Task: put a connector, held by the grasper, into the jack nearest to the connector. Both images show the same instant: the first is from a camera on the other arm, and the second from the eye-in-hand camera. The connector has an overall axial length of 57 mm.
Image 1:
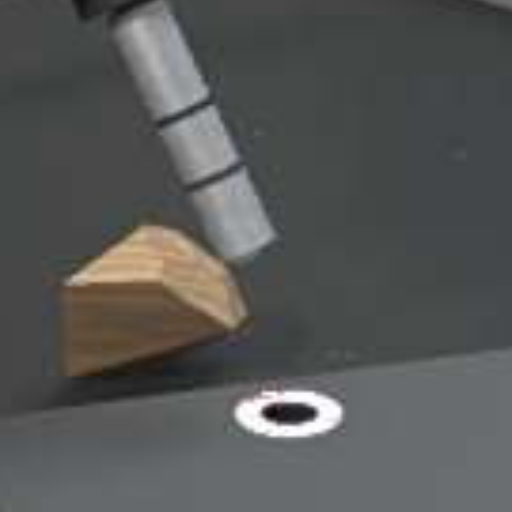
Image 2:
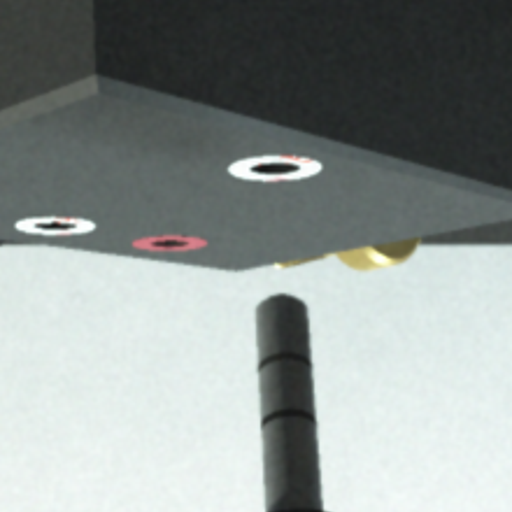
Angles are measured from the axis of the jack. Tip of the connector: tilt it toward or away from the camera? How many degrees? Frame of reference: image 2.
Toward, 28.7°
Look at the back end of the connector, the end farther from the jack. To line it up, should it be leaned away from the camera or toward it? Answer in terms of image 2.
Away
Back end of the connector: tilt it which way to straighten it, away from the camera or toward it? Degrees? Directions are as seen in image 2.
Away from the camera, 28.7°
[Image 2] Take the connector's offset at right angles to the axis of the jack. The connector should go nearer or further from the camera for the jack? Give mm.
Further, 4.6 mm.
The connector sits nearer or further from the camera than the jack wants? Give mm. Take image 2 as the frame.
Nearer, 4.6 mm.
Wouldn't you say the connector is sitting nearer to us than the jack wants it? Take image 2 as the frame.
Yes
